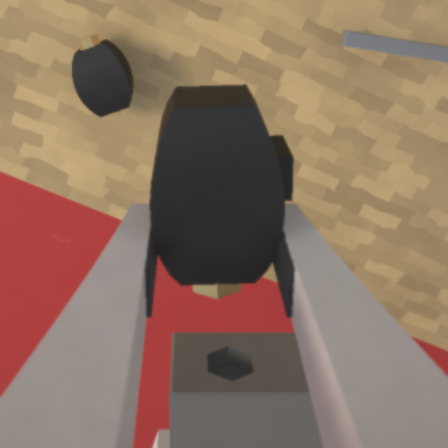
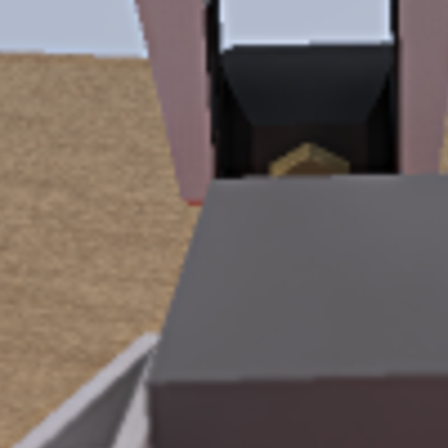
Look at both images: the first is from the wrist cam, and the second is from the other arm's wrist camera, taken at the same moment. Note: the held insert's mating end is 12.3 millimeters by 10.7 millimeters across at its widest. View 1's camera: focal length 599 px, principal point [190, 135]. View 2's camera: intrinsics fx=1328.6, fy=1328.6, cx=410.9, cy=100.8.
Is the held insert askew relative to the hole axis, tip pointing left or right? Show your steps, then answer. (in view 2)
Tip at [310, 197]
30 mm back along its center line: [311, 131]
If it were straight, that would be at [317, 131]
The difference has a component of 6.0 px left
At about 6.37 px/mm, that's 6.0 / 6.37 = 0.9 mm
Its back end leans asin(0.9 / 30) = 2° that way, so its tip points right
Final answer: right
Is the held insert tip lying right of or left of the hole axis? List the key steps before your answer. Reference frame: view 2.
Tip at [310, 197], hole at [334, 254]
Gap along the axis ≈ 21.0 mm
Pushed straight in, it lands at [304, 257]
Its miss has a component of 29.7 px left
Scale that way ≈ 8.31 px/mm
Offset = 29.7 / 8.31 = 3.6 mm
Final answer: left
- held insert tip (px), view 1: [216, 284]
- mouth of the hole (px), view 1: [230, 362]
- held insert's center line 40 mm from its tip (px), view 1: [212, 113]
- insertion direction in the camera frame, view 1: [0.00, 0.95, 0.31]
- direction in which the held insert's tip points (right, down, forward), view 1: [0.03, 0.95, 0.31]
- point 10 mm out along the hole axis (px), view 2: [335, 224]
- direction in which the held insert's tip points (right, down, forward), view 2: [0.07, 0.27, -0.96]
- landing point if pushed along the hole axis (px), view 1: [215, 362]
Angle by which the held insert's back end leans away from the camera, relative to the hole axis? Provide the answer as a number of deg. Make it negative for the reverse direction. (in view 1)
0
